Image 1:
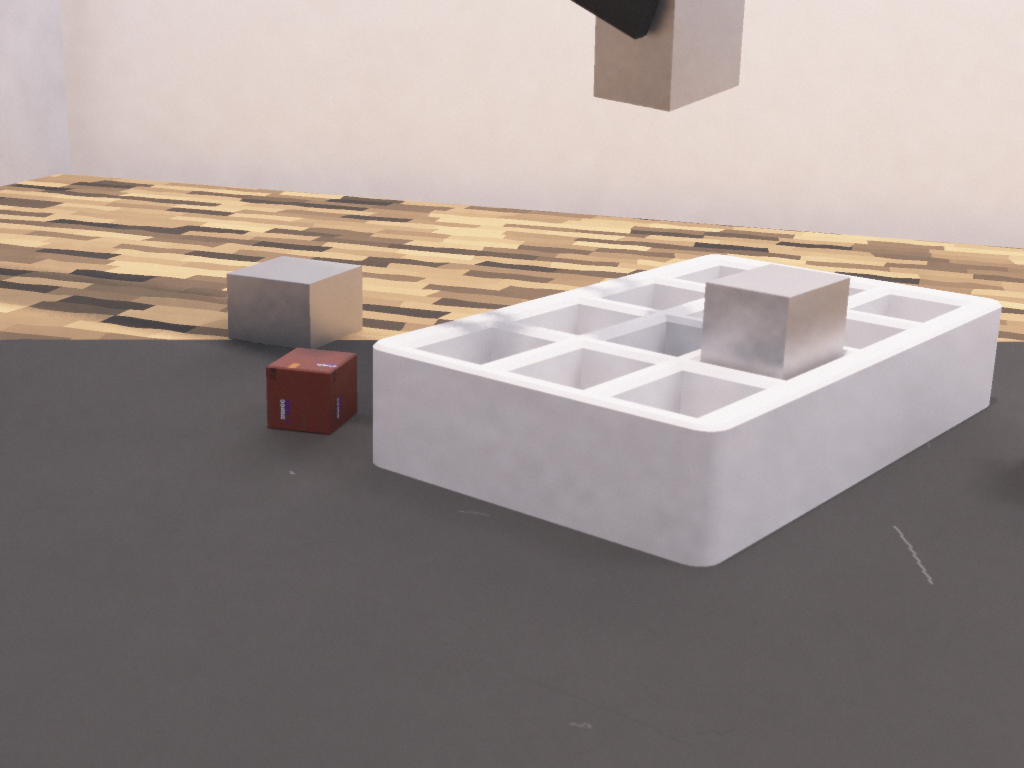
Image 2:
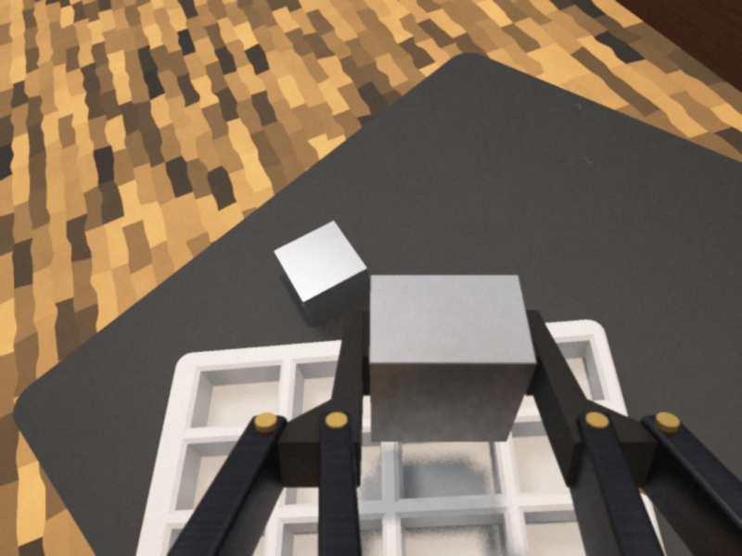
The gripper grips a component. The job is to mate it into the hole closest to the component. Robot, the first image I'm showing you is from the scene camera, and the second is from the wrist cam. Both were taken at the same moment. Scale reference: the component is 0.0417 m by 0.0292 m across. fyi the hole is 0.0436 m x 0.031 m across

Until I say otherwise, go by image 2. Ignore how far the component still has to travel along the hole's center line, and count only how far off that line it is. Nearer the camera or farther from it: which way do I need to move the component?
Farther from it.
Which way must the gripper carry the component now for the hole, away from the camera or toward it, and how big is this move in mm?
Away from the camera, 7 mm.
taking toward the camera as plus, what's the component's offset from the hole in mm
+7 mm
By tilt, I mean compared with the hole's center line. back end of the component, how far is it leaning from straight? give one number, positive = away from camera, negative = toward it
+4.1°
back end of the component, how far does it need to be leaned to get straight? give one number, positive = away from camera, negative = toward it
-4.1°
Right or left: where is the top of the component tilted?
right
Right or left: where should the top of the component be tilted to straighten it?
left
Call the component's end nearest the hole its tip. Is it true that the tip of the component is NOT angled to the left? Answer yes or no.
no
